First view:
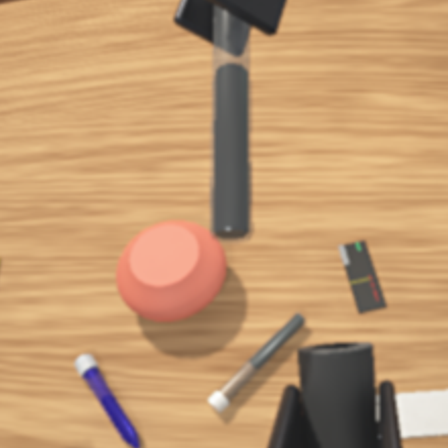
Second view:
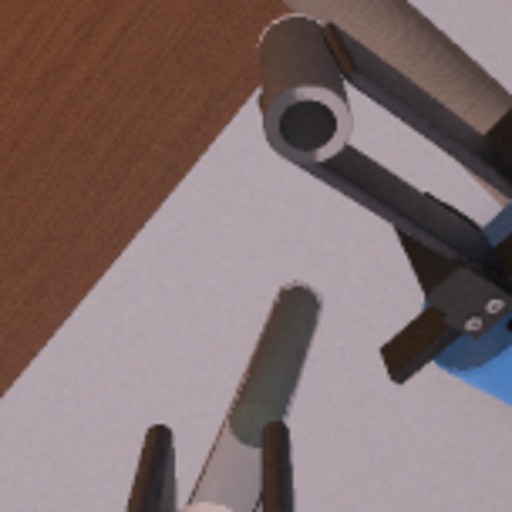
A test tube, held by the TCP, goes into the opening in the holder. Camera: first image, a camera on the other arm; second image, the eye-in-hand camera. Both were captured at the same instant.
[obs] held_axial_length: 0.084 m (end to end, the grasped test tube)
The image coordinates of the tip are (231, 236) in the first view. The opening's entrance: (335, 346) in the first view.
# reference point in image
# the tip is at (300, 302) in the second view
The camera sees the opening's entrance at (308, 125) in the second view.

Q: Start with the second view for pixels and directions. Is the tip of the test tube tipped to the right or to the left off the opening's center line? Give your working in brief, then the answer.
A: Tip at (300, 302)
50 mm back along its center line: (249, 437)
If it were straight, that would be at (312, 485)
The difference has a component of 57.6 px to the left
At about 6.06 px/mm, that's 57.6 / 6.06 = 9.5 mm
Its tail end leans asin(9.5 / 50) = 11° that way, so its tip points to the right
Answer: right
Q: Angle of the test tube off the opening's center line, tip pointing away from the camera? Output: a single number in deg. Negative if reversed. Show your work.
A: Tip at (300, 302)
50 mm back along its center line: (249, 437)
If it were straight, that would be at (312, 485)
The difference has a component of 44.6 px nearer to the camera
At about 4.11 px/mm, that's 44.6 / 4.11 = 10.9 mm
Its tail end leans asin(10.9 / 50) = 13° that way, so its tip points further from the camera
Answer: 13
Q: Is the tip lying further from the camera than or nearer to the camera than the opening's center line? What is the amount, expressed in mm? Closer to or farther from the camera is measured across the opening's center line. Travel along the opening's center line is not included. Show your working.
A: The second view: tip at (300, 302), opening at (308, 125)
The first view: tip at (231, 236), opening at (335, 346)
Let g be the gap along the axis, d the offset away from the second view's camera, and s the offset to the right in the second view
s ≈ -5.8 mm
In the second view it looks 35.3 mm out along the axis: 0.48 g + 0.88 d + 0.02 s = 35.3
In the first view it looks 26.8 mm out along the axis: 0.99 g - 0.08 d - 0.08 s = 26.8
Solving: g = 28.6 mm, d = 24.6 mm
Answer: further, 24.6 mm
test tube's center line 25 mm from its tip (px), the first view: (231, 142)
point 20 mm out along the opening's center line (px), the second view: (315, 173)
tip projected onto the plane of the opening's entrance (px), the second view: (293, 224)
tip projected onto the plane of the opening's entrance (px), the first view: (241, 359)
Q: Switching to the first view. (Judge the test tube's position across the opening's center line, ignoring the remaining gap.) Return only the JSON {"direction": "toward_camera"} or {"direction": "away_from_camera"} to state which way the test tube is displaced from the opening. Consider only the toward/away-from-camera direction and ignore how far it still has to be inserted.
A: {"direction": "toward_camera"}
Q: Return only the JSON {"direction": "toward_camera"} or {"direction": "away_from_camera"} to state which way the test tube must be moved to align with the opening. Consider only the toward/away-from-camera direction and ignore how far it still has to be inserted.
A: {"direction": "away_from_camera"}
